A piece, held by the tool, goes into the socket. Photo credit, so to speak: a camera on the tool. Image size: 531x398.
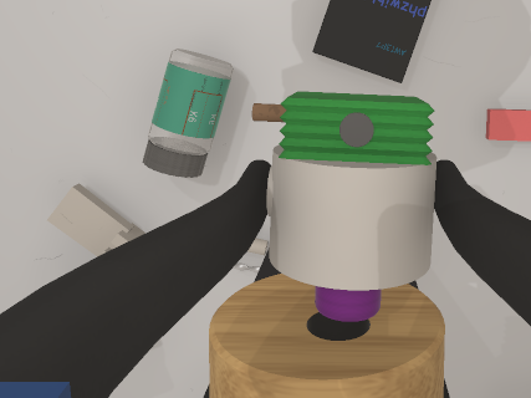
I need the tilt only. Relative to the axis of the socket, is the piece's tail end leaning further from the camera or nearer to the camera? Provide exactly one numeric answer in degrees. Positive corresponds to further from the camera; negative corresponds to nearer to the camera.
0
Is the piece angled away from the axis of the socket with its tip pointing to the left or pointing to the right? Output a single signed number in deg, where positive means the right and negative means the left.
-2
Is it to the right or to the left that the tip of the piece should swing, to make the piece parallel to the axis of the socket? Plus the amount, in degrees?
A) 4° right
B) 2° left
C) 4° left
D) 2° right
D
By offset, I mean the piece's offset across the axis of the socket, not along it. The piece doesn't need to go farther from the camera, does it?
Yes, it does.
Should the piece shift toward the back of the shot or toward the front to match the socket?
Toward the back
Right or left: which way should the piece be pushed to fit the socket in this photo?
It should be pushed to the left.
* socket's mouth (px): [338, 323]
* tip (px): [347, 306]
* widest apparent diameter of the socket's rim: 64 px
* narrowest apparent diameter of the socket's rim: 32 px
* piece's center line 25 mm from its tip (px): [352, 208]
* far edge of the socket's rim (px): [338, 308]
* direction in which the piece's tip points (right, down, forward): [-0.05, 1.00, 0.07]
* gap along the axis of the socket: 10 mm
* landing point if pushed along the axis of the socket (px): [347, 345]
